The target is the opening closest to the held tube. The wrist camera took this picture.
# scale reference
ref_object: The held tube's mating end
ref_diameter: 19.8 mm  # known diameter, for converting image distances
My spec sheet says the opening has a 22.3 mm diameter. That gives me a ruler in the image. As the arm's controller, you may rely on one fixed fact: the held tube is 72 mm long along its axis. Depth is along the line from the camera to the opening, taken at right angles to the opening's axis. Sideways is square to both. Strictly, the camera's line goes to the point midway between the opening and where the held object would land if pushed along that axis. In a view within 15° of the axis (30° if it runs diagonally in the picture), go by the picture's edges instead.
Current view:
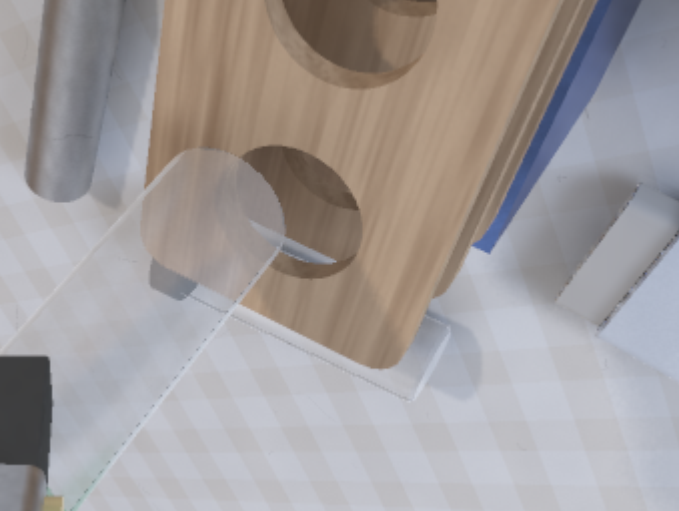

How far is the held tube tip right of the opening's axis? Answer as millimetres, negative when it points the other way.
-8.0
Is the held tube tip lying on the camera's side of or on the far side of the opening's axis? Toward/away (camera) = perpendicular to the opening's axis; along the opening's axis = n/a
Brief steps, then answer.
Tip at (225, 207), opening at (291, 215)
Gap along the axis ≈ 7.6 mm
Pushed straight in, it lands at (251, 176)
Its miss has a component of 3.5 px towards the camera
Scale that way ≈ 5.25 px/mm
Offset = 3.5 / 5.25 = 0.7 mm
Answer: camera's side
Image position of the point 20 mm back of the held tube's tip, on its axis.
(151, 295)
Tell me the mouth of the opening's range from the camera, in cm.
17.5 cm
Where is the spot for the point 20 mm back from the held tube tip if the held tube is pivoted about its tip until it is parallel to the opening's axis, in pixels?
(151, 295)
